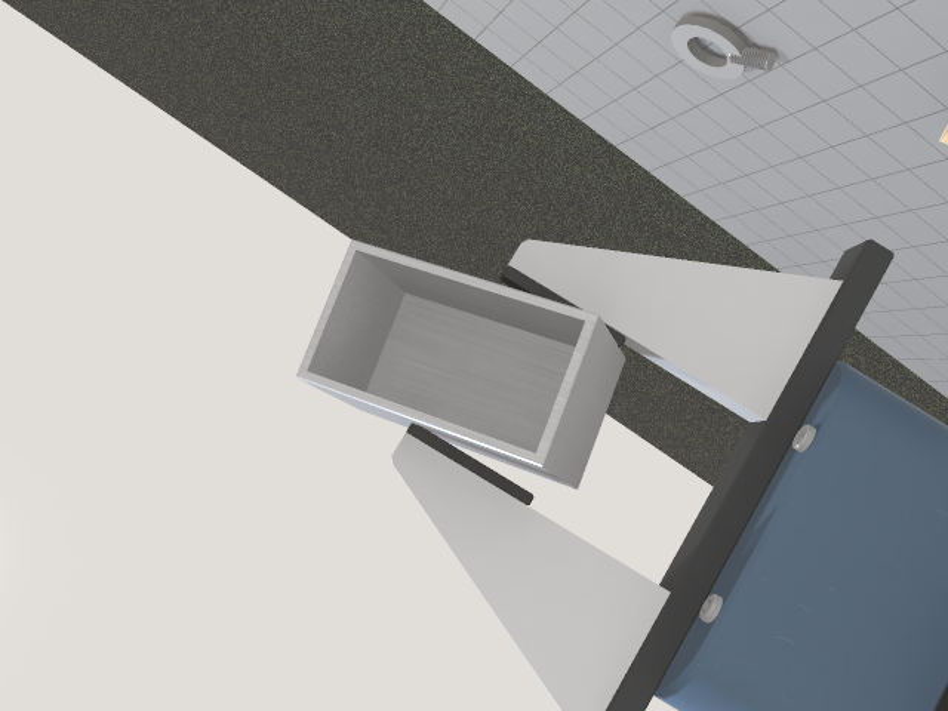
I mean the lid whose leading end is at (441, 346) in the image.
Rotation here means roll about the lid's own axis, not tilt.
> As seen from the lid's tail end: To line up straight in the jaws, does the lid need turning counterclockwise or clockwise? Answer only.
Counterclockwise
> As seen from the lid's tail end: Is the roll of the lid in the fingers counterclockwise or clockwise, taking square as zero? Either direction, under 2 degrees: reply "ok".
Clockwise
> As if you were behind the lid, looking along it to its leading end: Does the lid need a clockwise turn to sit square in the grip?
No
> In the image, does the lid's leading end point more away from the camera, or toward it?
Toward
